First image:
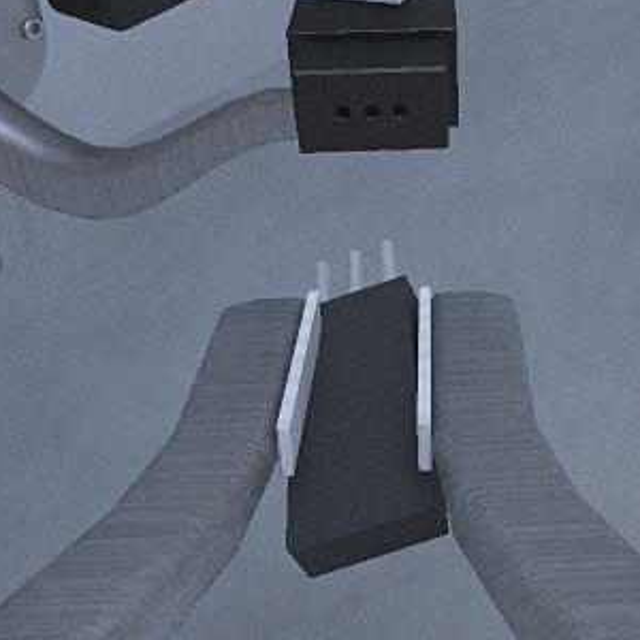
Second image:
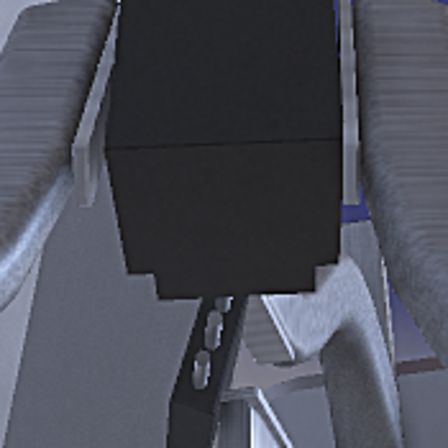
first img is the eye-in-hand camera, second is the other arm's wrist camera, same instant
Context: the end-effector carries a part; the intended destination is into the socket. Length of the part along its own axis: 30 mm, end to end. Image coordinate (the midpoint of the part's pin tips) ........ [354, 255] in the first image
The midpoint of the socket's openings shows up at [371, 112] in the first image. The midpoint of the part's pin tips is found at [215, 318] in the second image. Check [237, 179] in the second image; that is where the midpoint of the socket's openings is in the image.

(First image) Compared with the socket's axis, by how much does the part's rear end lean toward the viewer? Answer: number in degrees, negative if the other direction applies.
-5

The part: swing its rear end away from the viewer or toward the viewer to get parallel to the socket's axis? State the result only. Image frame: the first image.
Toward

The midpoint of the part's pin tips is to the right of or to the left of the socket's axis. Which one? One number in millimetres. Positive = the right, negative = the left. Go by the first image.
-0.4

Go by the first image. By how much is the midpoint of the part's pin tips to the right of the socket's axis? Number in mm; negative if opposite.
-0.4

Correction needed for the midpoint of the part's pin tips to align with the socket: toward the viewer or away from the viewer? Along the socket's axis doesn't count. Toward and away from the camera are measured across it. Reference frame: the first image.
Toward

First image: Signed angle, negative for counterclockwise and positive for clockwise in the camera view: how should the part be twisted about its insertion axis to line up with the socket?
18°

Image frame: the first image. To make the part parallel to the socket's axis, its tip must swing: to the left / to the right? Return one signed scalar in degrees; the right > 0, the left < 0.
6

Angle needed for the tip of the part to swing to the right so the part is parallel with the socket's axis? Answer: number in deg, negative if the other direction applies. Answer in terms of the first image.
6

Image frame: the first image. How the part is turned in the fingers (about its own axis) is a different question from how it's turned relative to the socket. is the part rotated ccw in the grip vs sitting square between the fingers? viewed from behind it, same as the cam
yes
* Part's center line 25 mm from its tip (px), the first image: [365, 487]
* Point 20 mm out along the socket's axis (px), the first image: [362, 214]
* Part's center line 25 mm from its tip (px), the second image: [203, 399]
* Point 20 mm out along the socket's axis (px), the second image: [244, 292]
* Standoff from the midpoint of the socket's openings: 22.9 mm
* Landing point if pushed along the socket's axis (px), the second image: [202, 190]
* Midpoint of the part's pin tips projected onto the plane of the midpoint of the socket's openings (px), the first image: [366, 132]
